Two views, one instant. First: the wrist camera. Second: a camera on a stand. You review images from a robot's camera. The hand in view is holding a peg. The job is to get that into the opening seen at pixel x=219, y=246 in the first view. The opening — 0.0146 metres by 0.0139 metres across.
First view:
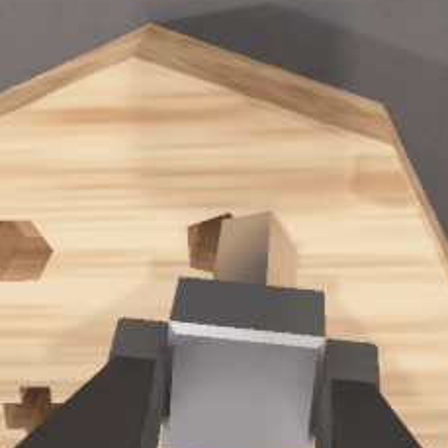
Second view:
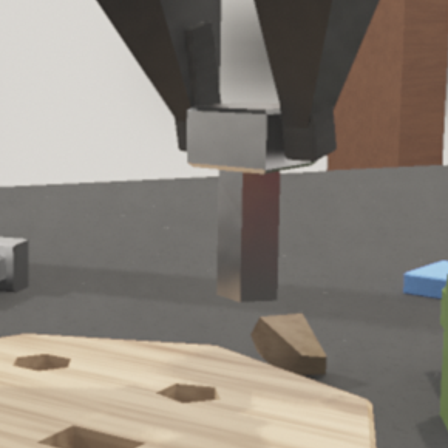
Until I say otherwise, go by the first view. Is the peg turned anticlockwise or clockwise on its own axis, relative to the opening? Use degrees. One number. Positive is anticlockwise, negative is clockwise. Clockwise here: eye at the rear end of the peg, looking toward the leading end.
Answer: -8
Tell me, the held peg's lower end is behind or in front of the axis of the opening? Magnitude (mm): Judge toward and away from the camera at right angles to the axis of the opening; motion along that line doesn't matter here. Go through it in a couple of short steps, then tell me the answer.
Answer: The first view: leading end at [254, 245], opening at [219, 246]
The second view: leading end at [249, 295], opening at [189, 393]
Let g be the gap along the axis, d the offset away from the first view's camera, and s the offset to the right in the first view
s ≈ 6.3 mm
In the first view it looks -1.1 mm out along the axis: 0.48 g + 0.88 d - 0.03 s = -1.1
In the second view it looks 22.0 mm out along the axis: 0.95 g - 0.24 d - 0.19 s = 22.0
Solving: g = 21.2 mm, d = -12.6 mm
Final answer: In front, 12.6 mm
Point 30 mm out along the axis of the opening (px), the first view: [205, 332]
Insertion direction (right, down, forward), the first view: [0.08, -0.30, 0.95]
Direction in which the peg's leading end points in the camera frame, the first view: [0.08, -0.30, 0.95]
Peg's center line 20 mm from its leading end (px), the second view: [251, 206]
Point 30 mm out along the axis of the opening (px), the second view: [191, 261]
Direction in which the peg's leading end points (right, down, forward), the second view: [0.01, 0.99, 0.16]
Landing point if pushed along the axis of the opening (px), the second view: [247, 387]
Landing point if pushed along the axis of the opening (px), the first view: [259, 192]
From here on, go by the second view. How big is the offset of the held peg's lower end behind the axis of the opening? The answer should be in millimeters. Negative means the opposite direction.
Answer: 6.1
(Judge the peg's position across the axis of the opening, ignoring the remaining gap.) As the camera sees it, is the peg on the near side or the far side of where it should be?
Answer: the far side
